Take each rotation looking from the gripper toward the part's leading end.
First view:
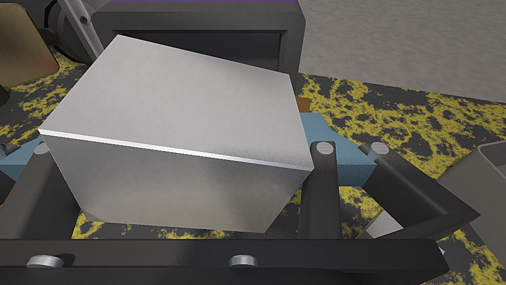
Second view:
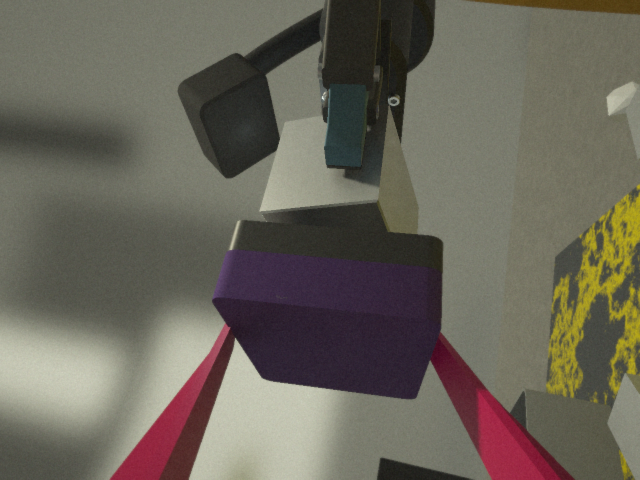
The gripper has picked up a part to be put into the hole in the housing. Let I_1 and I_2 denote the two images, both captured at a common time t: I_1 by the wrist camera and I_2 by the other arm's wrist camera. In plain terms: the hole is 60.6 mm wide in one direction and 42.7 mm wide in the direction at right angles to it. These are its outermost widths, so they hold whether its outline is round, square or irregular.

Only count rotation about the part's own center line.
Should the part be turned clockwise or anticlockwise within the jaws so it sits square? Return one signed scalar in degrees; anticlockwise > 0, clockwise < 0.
+15.5
